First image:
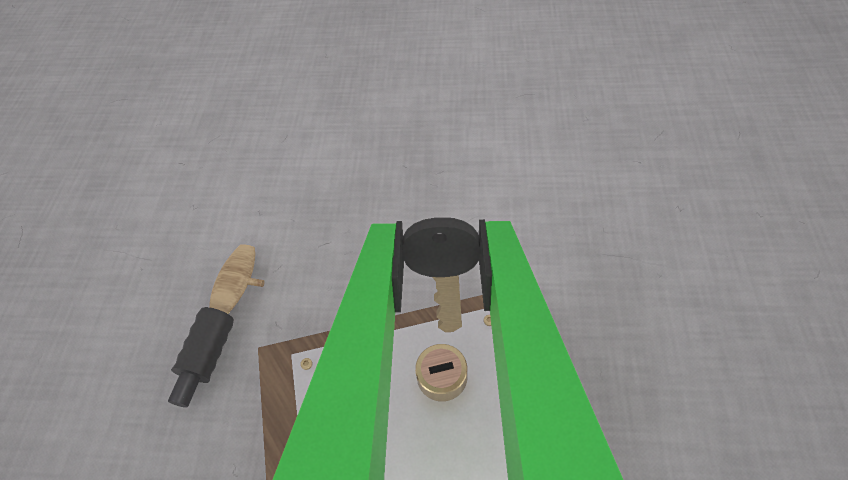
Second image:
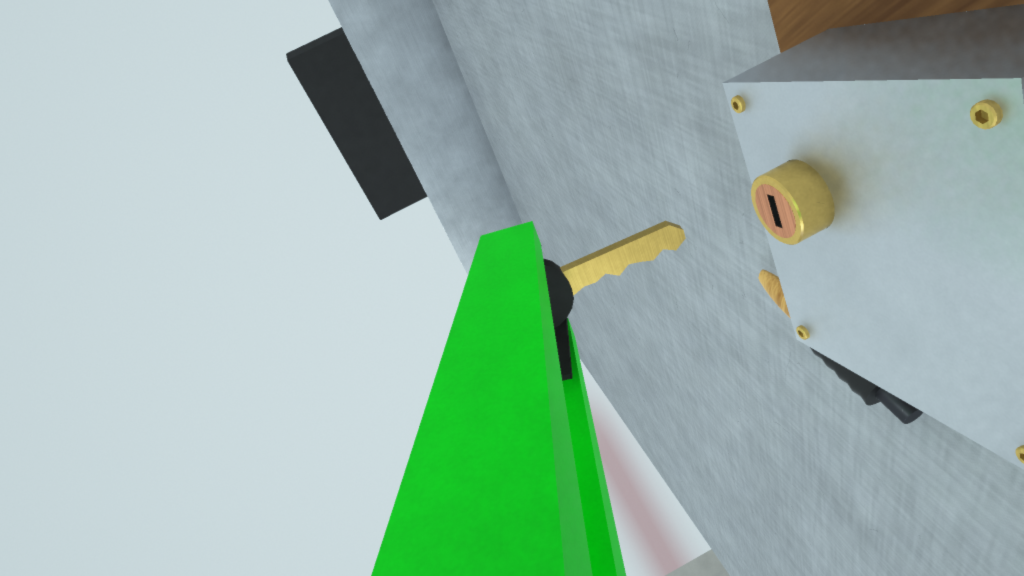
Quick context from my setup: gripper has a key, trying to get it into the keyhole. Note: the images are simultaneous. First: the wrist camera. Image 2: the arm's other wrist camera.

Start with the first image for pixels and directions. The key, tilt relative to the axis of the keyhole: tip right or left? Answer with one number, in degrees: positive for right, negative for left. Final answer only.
1
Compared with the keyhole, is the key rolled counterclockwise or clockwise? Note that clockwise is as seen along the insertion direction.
clockwise
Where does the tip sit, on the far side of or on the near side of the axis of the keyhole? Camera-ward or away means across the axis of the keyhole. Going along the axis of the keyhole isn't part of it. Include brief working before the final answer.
The first image: tip at (449, 329), keyhole at (441, 367)
The second image: tip at (682, 231), keyhole at (774, 211)
Let g be the gap along the axis, d the offset away from the first image's camera, and s the offset to the right in the first image
s ≈ 3.8 mm
In the first image it looks 12.1 mm out along the axis: 0.34 g + 0.94 d - 0.03 s = 12.1
In the second image it looks 20.2 mm out along the axis: 0.89 g + 0.37 d - 0.28 s = 20.2
Solving: g = 21.8 mm, d = 5.1 mm
Answer: far side
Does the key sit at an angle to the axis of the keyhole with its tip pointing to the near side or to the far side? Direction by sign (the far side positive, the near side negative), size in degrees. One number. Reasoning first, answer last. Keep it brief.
If it were straight, the key would be seen about 24° from end-on
It's seen about 32° from end-on
Its tail end leans 32 - 24 = 8° to the far side, so its tip points to the near side
Answer: -8
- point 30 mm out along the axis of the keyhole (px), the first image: (437, 334)
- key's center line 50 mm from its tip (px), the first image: (438, 225)
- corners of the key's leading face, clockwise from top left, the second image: (679, 225), (683, 229), (685, 238), (681, 233)
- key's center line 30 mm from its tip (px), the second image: (569, 281)
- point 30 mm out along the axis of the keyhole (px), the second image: (667, 268)
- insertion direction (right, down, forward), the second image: [0.88, -0.46, 0.07]
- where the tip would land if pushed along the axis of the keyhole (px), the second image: (759, 191)
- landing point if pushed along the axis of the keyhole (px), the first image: (450, 353)
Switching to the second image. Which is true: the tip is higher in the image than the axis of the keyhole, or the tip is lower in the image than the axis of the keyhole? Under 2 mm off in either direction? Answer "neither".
higher
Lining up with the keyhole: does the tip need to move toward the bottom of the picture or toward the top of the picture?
down
